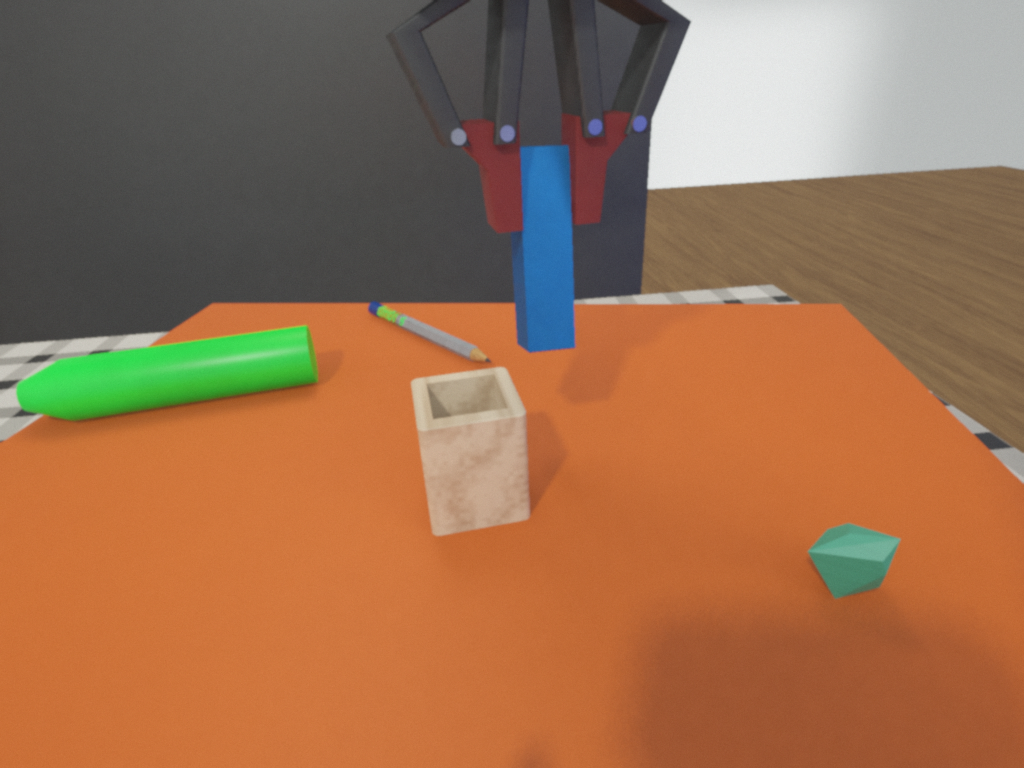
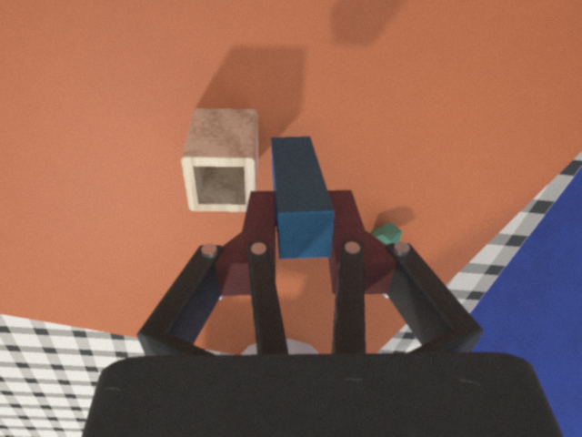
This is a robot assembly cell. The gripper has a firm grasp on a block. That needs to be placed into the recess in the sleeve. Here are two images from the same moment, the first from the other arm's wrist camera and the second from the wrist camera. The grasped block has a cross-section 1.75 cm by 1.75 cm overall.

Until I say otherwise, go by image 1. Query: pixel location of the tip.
(545, 346)
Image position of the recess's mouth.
(465, 395)
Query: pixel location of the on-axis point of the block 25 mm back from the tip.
(542, 279)
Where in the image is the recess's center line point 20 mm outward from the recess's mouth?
(460, 341)
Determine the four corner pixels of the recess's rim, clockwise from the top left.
(426, 383), (494, 374), (508, 408), (432, 419)
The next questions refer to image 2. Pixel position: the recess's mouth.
(220, 186)
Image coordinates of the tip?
(290, 154)
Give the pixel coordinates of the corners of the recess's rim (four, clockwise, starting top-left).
(192, 166), (244, 166), (245, 204), (198, 204)
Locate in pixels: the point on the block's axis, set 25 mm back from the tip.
(295, 178)
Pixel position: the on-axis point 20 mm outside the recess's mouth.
(216, 214)
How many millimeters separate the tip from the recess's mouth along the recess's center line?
3.4 mm
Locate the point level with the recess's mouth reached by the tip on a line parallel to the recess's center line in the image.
(290, 150)
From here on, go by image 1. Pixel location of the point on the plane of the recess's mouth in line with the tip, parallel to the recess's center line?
(545, 354)
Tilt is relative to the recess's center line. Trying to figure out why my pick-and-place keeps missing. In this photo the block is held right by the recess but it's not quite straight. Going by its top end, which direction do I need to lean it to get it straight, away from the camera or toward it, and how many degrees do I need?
Toward the camera, 14°
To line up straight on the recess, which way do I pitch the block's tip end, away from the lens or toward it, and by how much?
Away from the lens, 14°
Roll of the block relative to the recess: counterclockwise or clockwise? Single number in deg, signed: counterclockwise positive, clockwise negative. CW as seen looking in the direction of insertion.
2
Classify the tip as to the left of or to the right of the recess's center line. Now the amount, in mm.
29.1 mm right
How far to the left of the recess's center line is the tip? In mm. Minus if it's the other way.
-29.1
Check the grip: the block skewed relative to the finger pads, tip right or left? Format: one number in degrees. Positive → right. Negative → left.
-3
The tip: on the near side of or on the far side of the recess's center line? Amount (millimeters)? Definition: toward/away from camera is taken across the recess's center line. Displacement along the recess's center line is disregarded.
27.5 mm to the far side
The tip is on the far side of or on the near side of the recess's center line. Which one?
far side
